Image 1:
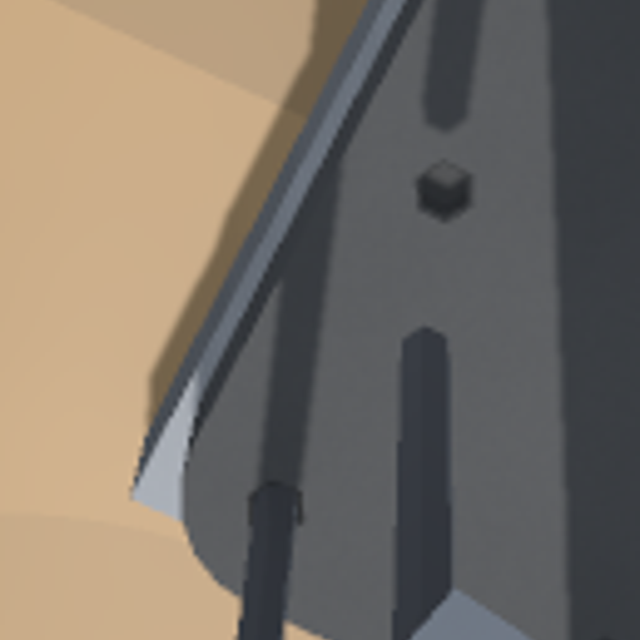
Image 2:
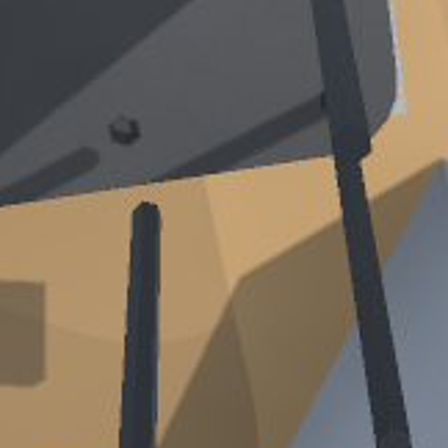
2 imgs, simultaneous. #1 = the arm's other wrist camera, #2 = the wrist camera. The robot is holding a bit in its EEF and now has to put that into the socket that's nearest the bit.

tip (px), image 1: [425, 349]
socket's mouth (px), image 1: [444, 191]
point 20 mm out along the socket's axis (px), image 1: [449, 266]
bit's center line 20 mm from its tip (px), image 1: [425, 457]
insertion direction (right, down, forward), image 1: [-0.02, -0.34, 0.94]
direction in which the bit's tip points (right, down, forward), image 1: [0.00, -0.36, 0.93]
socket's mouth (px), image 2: [124, 132]
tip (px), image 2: [146, 213]
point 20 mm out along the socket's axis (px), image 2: [115, 197]
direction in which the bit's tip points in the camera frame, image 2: [0.01, -0.48, 0.88]
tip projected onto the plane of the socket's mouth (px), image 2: [155, 125]
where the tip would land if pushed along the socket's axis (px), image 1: [422, 242]
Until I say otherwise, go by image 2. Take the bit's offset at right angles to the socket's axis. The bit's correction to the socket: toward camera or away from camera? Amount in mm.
Away from camera, 1.5 mm.
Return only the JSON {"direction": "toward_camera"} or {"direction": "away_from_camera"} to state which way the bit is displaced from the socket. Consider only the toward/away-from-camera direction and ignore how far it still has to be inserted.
{"direction": "toward_camera"}
